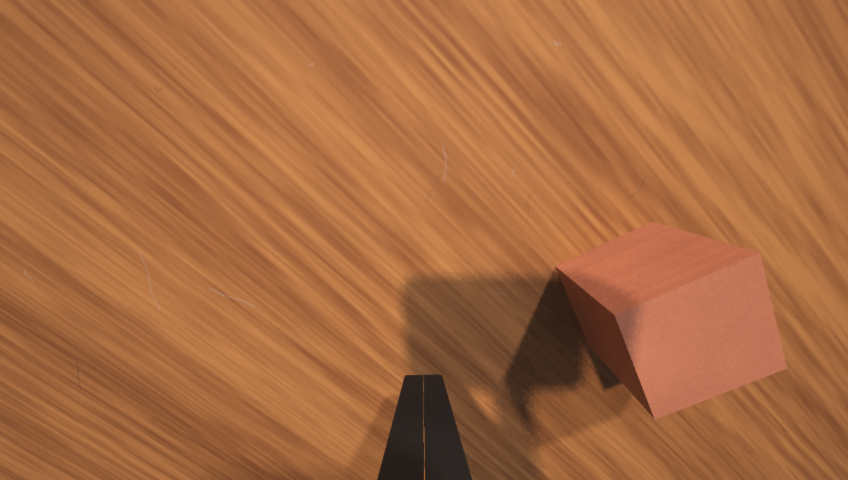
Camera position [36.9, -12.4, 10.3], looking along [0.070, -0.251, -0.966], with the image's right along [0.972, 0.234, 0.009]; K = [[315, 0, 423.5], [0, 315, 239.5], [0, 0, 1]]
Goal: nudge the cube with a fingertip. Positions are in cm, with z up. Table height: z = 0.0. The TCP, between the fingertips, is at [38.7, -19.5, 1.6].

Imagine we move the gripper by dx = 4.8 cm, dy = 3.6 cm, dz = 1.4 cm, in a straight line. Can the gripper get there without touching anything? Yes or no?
No

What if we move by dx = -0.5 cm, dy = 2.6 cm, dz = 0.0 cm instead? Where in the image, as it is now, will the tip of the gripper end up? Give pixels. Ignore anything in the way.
[427, 311]
